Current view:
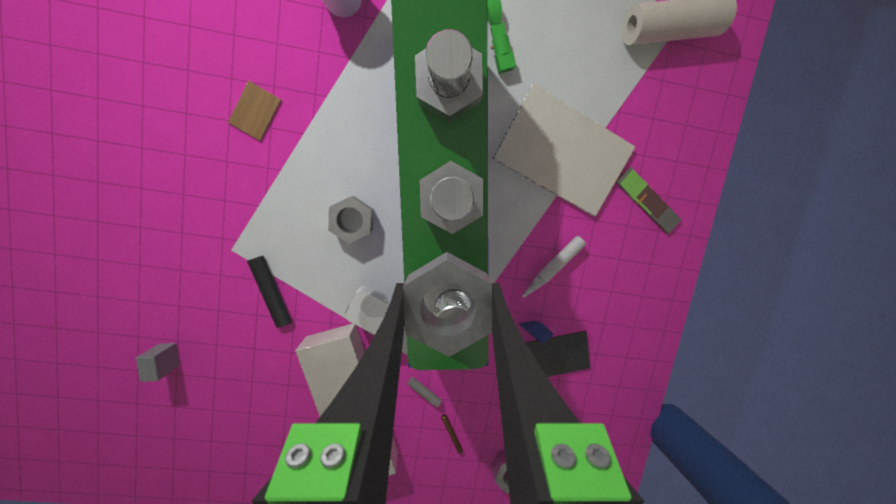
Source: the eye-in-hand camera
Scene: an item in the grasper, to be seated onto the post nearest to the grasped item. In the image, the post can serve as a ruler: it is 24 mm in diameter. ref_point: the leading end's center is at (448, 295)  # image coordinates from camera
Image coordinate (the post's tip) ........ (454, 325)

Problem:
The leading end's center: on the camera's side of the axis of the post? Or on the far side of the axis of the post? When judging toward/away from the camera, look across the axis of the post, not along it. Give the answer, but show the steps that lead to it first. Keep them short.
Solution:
Leading end at (448, 295), post at (454, 325)
Gap along the axis ≈ 18.1 mm
Pushed straight on, it lands at (448, 285)
Its miss has a component of 39.9 px towards the camera
Scale that way ≈ 1.73 px/mm
Offset = 39.9 / 1.73 = 23.1 mm
Answer: camera's side
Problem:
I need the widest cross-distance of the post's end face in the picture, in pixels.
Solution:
39
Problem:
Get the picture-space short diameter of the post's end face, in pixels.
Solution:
36
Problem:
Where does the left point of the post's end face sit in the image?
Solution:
(435, 326)
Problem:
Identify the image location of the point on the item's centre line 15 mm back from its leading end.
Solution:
(448, 305)
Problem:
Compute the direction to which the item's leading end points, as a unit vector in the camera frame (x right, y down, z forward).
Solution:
[0.00, -0.17, 0.98]
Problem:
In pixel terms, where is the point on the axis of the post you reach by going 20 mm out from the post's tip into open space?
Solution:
(455, 340)
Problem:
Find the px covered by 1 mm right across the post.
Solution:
1.8
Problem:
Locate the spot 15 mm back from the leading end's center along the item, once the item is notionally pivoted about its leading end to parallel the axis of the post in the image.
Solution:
(448, 305)
